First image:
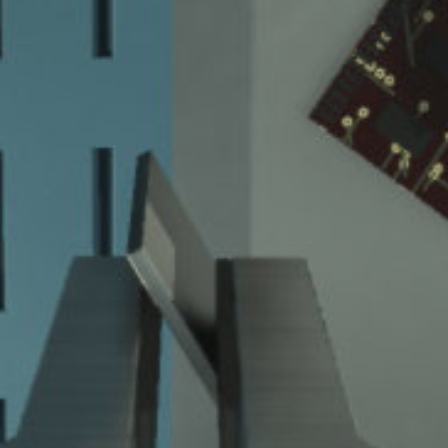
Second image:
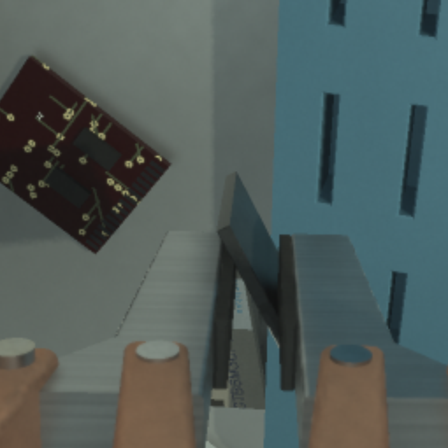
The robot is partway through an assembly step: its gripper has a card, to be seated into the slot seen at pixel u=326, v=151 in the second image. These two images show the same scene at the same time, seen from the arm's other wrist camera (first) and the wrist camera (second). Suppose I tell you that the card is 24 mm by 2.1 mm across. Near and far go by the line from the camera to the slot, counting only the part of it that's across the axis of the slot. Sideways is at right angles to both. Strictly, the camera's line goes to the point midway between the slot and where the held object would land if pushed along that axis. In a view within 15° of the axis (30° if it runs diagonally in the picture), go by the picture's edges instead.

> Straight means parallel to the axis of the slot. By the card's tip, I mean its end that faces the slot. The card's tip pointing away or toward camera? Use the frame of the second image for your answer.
away
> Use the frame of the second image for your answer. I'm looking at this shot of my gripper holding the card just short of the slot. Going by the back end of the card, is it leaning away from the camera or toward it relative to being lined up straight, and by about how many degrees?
Toward the camera, 19°
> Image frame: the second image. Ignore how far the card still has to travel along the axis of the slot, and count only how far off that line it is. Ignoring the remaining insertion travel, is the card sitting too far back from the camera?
Yes.
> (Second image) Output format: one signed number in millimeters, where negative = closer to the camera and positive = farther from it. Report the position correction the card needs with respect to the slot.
-6.0
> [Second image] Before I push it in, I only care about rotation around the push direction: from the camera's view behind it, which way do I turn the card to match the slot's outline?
Clockwise
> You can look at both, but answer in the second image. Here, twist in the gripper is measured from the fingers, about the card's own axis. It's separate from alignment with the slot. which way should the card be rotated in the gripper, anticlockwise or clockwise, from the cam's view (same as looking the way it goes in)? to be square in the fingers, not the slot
clockwise
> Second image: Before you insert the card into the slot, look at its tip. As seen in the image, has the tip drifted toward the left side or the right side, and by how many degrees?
The left side, 8 degrees
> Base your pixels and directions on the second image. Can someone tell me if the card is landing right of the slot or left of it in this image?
It's landing left of it.
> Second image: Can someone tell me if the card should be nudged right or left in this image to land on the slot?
It should be nudged right.
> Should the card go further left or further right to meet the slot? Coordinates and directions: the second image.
right
